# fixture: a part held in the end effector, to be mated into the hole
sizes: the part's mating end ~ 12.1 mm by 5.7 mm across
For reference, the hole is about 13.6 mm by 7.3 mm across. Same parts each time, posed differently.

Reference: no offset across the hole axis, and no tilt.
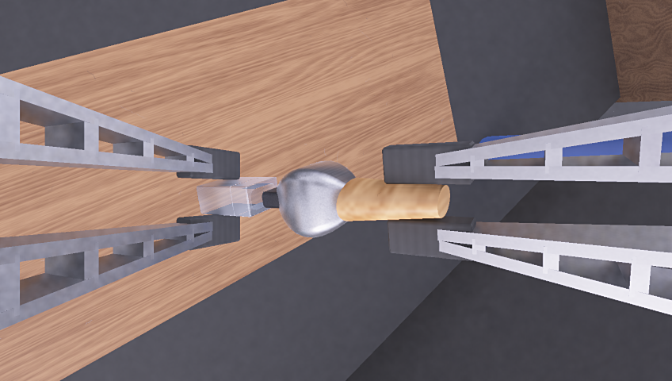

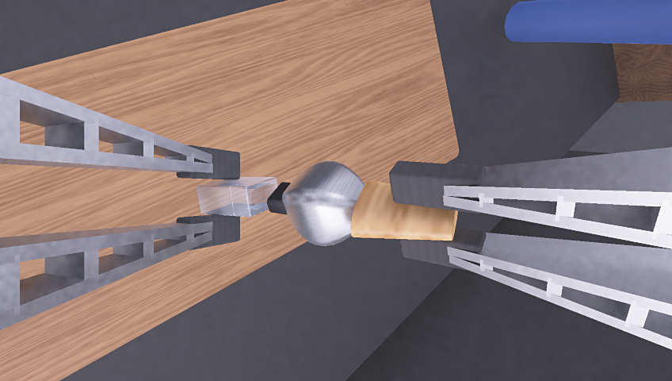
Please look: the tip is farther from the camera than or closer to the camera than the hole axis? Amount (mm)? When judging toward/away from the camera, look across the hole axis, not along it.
closer, 1.6 mm
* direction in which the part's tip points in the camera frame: [-0.92, -0.10, 0.39]

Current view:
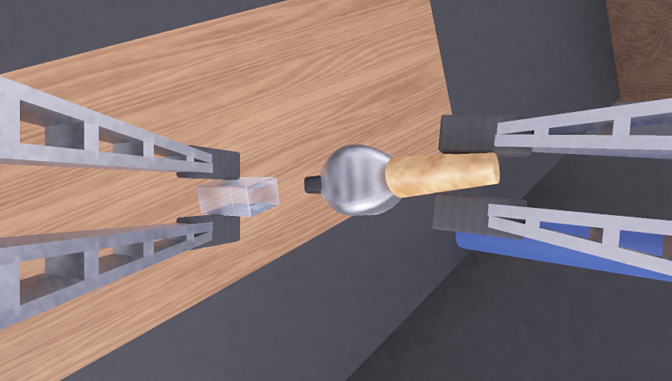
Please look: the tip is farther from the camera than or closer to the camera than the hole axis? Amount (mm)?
farther, 6.3 mm
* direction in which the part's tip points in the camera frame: [-0.87, 0.07, 0.49]
